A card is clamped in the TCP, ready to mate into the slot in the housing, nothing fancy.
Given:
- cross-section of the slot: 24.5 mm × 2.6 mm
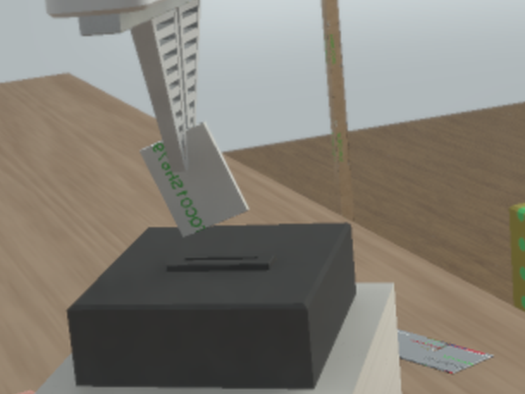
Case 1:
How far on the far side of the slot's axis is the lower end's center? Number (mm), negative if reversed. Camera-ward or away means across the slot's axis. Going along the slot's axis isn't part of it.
-1.0
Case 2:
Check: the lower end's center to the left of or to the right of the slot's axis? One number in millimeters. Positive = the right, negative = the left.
-0.4
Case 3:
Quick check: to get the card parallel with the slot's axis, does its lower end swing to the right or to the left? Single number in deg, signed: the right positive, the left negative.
-21
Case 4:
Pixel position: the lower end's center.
[216, 223]
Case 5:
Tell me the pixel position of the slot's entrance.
[220, 258]
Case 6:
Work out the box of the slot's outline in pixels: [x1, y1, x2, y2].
[183, 256, 258, 260]
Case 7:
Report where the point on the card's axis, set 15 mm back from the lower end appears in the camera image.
[195, 182]
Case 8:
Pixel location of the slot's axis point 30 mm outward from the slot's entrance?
[211, 169]
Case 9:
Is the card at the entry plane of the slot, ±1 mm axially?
No
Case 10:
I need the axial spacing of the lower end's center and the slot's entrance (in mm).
12.2
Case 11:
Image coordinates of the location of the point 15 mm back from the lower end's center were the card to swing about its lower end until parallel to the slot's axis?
[211, 178]
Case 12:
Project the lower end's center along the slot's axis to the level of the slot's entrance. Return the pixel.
[219, 259]
